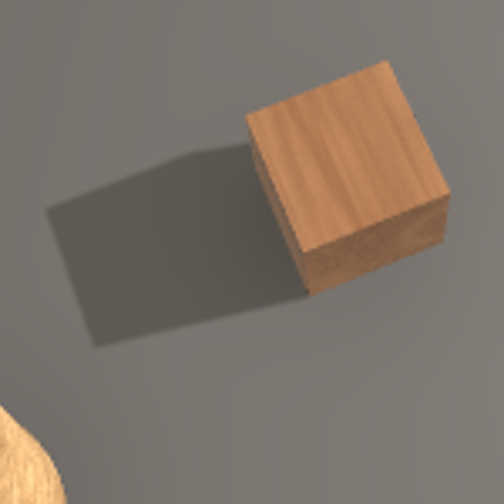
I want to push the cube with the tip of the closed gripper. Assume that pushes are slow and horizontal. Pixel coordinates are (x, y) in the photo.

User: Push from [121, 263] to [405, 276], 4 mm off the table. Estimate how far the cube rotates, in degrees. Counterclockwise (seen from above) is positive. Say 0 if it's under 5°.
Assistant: 45

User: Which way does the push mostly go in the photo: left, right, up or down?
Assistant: right
